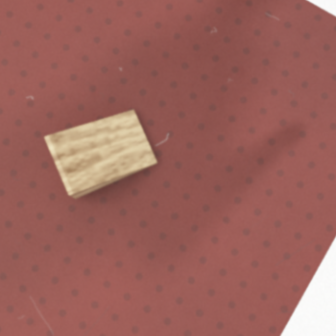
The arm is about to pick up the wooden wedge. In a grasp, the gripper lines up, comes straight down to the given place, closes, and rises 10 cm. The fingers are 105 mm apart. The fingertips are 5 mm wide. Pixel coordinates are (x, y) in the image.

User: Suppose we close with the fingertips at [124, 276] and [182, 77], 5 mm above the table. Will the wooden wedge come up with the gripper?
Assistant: No
